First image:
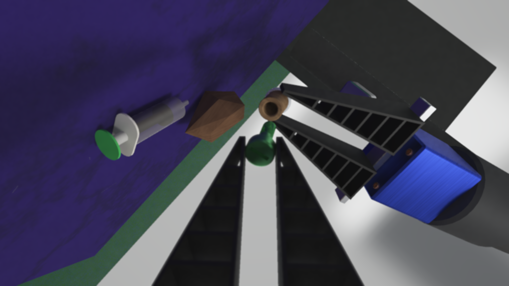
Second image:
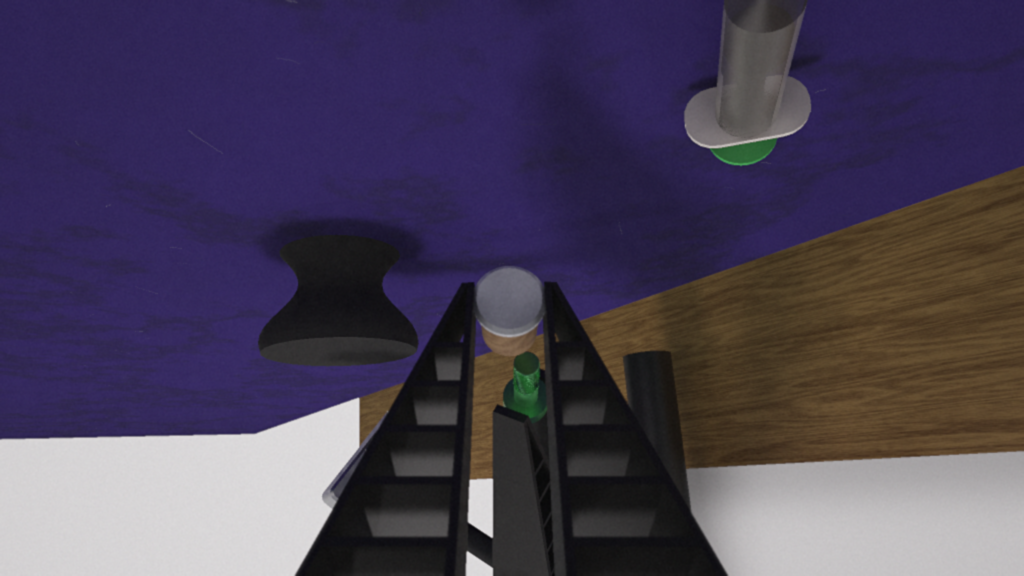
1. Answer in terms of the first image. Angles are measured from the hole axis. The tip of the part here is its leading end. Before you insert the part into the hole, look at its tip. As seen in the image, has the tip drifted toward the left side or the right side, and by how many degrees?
The left side, 5 degrees
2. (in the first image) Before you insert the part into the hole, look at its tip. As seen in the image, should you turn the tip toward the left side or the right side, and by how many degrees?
The right side, 5 degrees
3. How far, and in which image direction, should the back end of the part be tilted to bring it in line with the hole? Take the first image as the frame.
5° to the left
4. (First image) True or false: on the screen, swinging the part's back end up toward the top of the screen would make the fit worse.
False
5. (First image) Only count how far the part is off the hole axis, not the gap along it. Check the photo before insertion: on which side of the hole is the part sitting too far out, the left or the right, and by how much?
The right, 2.5 mm
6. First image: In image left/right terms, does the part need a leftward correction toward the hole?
Yes
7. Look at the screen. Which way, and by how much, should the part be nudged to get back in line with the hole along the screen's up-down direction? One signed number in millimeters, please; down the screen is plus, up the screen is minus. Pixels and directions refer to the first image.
-7.3 mm
